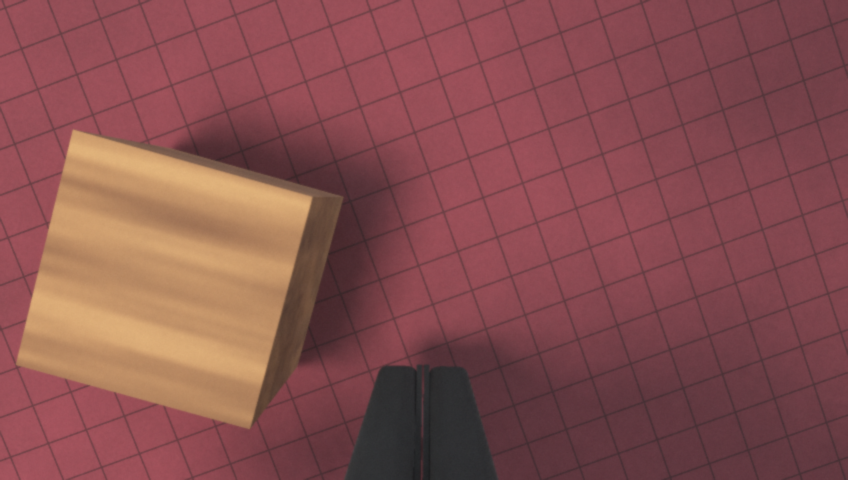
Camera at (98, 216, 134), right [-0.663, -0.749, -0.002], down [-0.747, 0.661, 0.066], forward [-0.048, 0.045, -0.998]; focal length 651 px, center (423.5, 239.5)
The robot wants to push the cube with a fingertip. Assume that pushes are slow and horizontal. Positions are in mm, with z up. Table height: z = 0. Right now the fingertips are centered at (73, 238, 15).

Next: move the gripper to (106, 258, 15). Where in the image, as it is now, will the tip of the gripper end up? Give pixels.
(226, 318)

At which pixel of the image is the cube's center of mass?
(204, 268)

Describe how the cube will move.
It slides, and turns clockwise by about 30° (seen from above).
